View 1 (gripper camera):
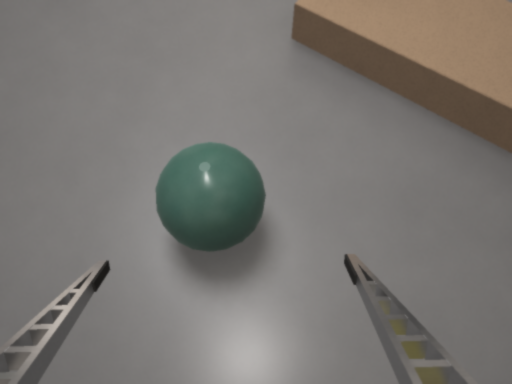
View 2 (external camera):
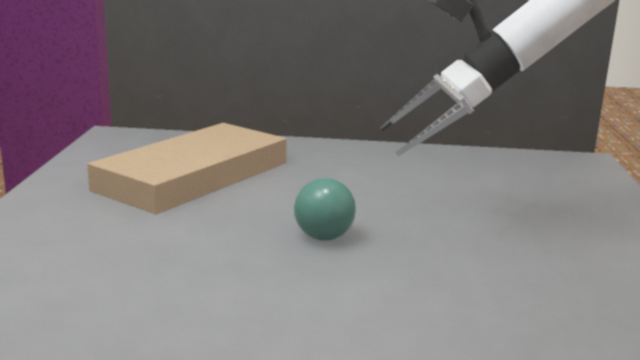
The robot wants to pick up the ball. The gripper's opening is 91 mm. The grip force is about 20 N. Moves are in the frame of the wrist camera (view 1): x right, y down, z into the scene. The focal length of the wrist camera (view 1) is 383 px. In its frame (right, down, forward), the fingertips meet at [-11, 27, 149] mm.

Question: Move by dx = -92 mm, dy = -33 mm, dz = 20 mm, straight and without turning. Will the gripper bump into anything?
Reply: No.

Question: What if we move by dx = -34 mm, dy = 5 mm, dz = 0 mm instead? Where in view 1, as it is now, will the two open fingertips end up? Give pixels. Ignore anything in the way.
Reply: [22, 277] and [257, 271]

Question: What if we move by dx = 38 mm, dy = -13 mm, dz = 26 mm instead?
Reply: [214, 226] and [414, 221]

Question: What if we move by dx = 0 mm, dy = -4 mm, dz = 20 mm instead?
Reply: [126, 247] and [333, 241]

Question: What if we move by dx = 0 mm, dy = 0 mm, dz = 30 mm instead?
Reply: [134, 252] and [329, 247]

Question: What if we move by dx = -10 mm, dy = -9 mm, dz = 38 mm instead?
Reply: [119, 231] and [306, 227]

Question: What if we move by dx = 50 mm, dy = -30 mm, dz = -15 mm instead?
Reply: [237, 187] and [497, 181]
